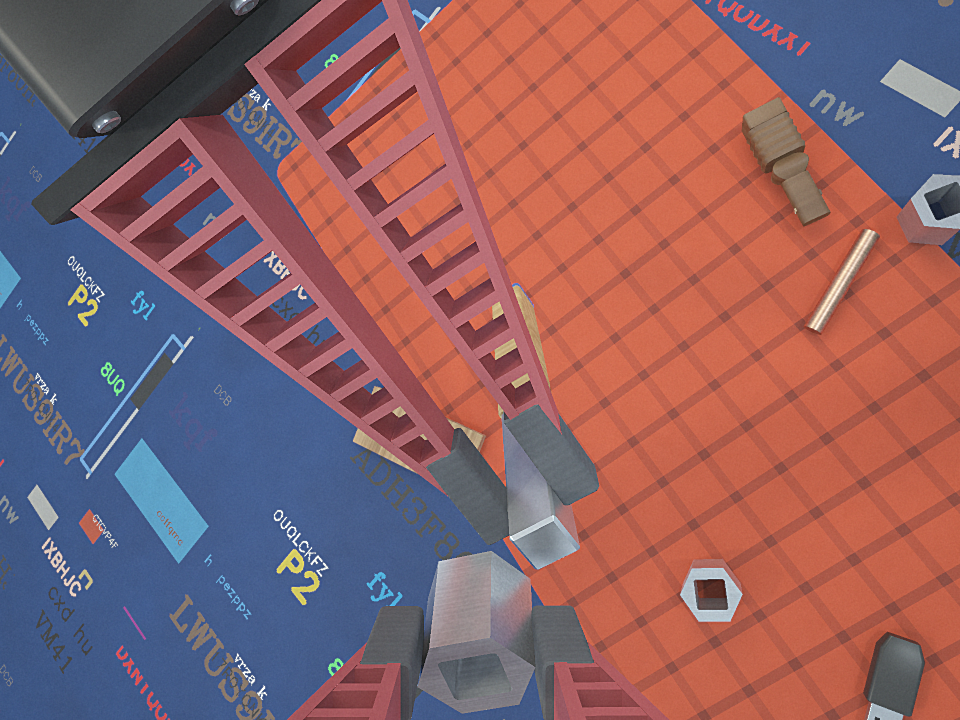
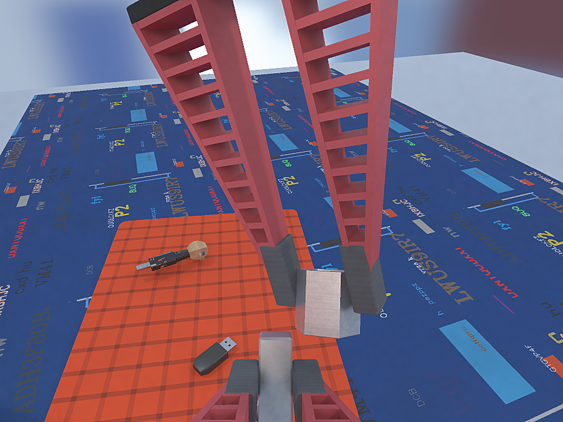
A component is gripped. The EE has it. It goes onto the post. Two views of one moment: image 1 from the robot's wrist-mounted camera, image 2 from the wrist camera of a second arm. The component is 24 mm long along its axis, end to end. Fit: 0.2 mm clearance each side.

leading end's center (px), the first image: (478, 587)
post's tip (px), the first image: (545, 545)
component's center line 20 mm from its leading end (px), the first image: (476, 660)
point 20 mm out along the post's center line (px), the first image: (554, 614)
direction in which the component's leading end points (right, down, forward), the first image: [0.03, -0.48, 0.87]
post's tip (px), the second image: (275, 333)
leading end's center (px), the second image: (326, 331)
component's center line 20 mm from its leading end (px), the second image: (328, 280)
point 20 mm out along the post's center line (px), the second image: (275, 282)
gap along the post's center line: 0.6 mm
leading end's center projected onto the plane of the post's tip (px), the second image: (326, 332)
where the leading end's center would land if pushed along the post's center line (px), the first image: (478, 585)
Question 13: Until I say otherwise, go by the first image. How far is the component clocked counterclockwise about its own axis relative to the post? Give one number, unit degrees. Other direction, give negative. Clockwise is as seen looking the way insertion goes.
-17
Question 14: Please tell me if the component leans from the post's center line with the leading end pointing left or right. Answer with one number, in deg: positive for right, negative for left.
2
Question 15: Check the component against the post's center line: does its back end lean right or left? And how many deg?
left, 2°
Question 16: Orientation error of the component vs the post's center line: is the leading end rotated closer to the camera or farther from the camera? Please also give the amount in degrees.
closer, 1°
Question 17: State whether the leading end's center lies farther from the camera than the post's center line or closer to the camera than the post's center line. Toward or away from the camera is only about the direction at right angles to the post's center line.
farther
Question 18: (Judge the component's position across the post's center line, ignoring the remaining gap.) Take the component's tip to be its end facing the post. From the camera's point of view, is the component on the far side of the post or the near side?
The far side
